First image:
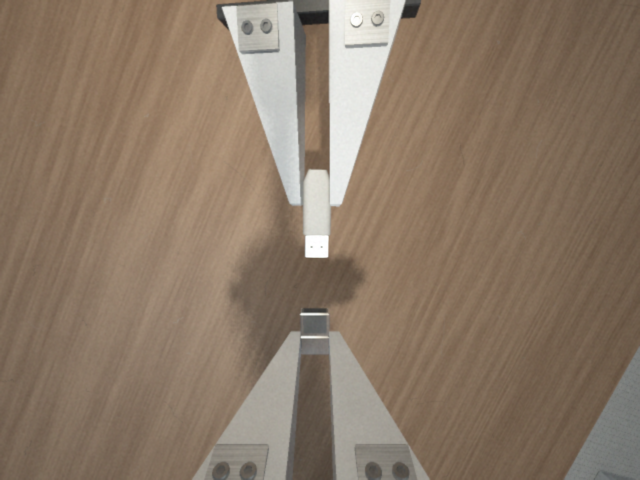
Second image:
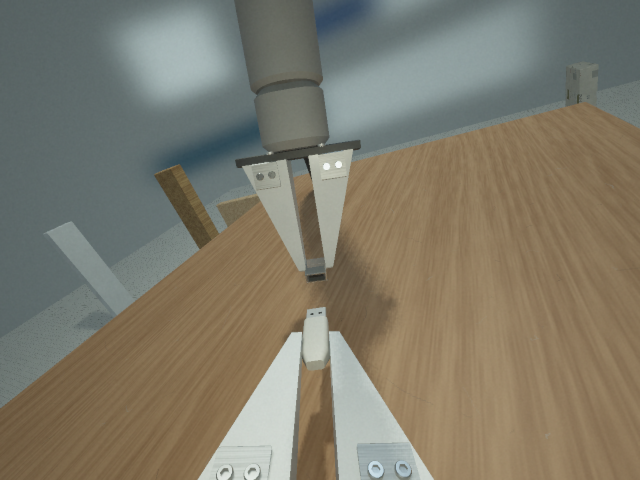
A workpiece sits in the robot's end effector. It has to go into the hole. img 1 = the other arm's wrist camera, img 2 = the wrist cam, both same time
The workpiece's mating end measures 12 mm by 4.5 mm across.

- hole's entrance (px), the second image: (316, 277)
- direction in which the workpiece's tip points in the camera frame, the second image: [0.01, -0.37, 0.93]
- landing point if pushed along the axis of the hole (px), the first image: (316, 304)
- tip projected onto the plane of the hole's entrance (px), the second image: (316, 287)
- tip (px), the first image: (316, 256)

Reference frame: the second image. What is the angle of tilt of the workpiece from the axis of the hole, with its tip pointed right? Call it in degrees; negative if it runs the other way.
1
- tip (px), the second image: (316, 310)

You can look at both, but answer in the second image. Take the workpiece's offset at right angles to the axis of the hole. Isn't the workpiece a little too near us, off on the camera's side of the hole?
No
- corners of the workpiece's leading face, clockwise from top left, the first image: (305, 254), (327, 254), (327, 257), (305, 257)
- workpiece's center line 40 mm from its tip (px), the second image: (315, 358)
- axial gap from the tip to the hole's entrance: 27.8 mm
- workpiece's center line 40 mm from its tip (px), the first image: (317, 179)
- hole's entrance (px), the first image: (314, 310)
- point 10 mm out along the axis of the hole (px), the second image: (316, 285)
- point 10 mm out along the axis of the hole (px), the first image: (314, 293)

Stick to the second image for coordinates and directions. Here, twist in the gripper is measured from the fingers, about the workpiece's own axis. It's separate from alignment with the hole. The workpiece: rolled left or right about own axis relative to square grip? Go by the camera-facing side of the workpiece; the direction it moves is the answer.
left

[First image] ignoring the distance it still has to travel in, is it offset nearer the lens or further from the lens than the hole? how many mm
further from the lens, 7.8 mm

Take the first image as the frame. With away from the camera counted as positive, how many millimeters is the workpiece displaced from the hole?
7.8 mm
